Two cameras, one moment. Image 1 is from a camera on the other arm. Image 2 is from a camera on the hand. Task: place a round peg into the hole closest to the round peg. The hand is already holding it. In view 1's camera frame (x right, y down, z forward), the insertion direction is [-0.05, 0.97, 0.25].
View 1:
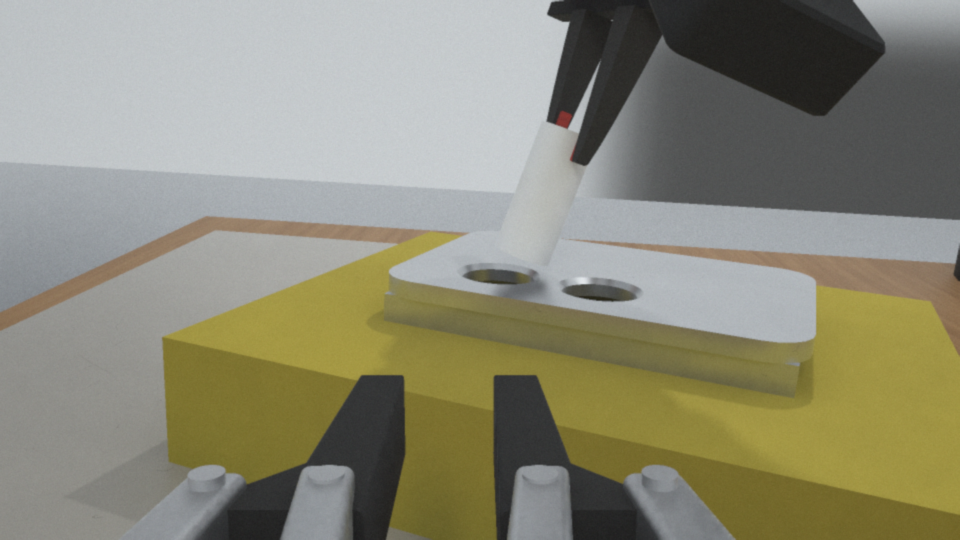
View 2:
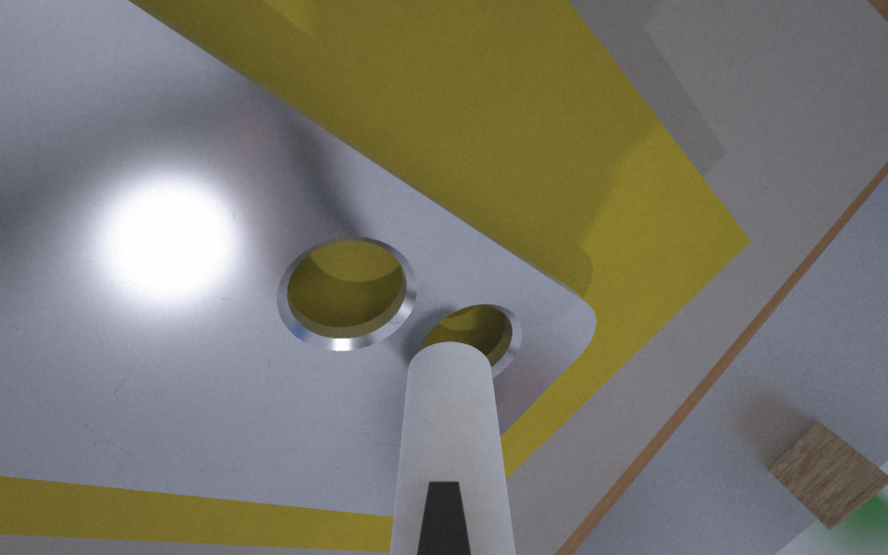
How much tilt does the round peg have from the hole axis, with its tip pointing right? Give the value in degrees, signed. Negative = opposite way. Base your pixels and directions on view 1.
-17
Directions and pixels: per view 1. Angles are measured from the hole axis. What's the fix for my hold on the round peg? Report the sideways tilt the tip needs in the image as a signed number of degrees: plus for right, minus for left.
17°
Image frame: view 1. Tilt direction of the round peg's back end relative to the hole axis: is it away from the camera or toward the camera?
away
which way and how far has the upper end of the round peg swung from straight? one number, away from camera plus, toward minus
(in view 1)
+5°
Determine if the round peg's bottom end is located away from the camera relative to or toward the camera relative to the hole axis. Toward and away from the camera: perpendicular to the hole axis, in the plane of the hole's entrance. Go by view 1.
away
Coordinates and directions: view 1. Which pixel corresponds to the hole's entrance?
(498, 273)
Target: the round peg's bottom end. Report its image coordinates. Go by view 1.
(521, 255)
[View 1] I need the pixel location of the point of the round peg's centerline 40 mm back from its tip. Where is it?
(560, 152)
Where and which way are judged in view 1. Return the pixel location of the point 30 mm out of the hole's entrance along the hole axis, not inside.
(503, 192)
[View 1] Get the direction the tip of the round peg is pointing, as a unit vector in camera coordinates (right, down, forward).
[-0.35, 0.92, 0.16]
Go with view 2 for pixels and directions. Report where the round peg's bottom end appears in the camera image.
(449, 373)
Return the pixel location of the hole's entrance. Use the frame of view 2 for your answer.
(471, 349)
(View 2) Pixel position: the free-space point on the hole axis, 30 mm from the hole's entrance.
(521, 442)
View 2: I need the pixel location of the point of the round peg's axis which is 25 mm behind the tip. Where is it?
(451, 463)
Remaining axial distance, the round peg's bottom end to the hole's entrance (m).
0.007 m
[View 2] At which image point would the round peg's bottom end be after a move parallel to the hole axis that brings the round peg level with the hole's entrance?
(441, 355)
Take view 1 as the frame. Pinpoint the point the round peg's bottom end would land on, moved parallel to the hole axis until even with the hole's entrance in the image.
(520, 272)
